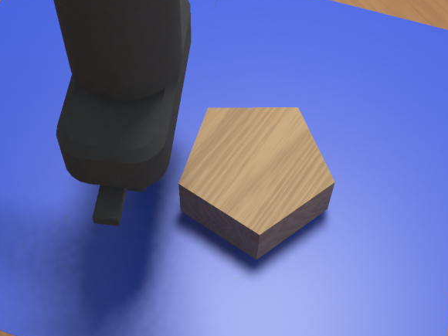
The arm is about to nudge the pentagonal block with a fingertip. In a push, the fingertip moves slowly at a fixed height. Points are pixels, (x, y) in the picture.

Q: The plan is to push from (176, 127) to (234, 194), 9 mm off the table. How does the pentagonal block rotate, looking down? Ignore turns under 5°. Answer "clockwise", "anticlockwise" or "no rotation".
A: anticlockwise
